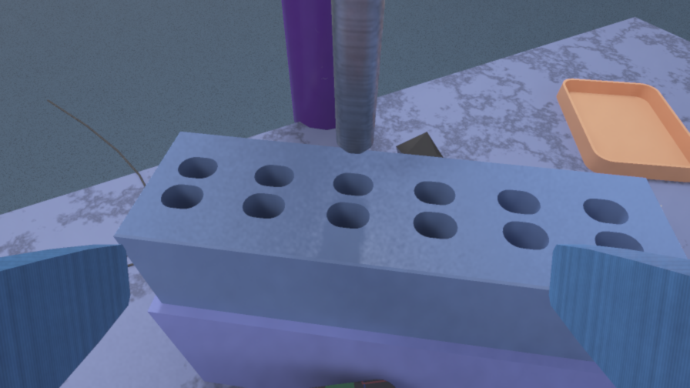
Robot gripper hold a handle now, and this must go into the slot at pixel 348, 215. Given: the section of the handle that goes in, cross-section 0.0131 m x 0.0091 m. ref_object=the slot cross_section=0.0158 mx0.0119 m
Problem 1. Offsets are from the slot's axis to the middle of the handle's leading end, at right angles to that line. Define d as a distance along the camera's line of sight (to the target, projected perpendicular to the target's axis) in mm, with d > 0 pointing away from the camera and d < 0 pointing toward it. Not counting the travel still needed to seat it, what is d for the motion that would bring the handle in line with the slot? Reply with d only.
-16.5
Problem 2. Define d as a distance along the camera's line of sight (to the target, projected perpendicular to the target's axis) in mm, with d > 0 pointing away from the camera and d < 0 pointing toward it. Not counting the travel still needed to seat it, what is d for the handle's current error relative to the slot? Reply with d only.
16.5
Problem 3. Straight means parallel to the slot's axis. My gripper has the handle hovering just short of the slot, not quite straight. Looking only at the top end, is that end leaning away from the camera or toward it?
Toward the camera.
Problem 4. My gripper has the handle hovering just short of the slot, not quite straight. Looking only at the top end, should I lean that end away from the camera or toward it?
Away from the camera.
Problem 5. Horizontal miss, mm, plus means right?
1.5 mm
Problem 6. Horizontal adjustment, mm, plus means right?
-1.5 mm
